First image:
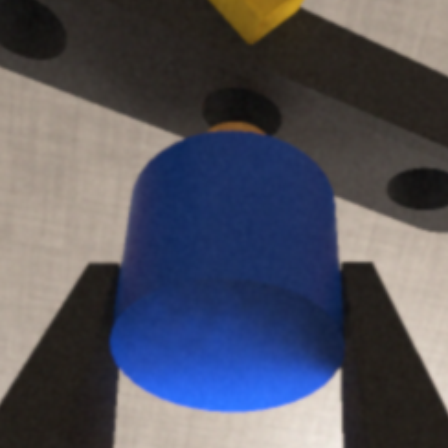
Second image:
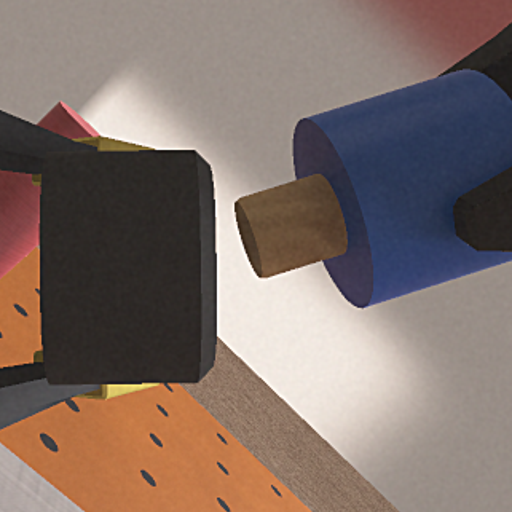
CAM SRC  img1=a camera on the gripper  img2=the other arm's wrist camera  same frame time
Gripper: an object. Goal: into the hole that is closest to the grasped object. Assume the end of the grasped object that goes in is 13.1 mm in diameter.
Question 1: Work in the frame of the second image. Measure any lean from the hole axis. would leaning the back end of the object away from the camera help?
no
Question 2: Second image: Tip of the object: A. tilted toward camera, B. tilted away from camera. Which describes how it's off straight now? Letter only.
A
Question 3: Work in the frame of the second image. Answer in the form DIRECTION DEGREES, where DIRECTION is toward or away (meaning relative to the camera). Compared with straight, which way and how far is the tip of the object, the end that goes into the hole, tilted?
toward 2
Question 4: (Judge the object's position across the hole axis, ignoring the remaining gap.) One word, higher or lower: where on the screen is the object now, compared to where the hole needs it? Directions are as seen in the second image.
higher
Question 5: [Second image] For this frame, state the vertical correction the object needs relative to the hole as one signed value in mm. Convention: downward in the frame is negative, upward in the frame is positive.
-3 mm
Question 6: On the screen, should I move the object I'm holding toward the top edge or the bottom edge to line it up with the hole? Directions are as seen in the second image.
bottom
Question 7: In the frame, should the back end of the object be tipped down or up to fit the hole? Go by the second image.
down
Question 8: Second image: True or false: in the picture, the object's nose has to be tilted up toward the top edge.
True
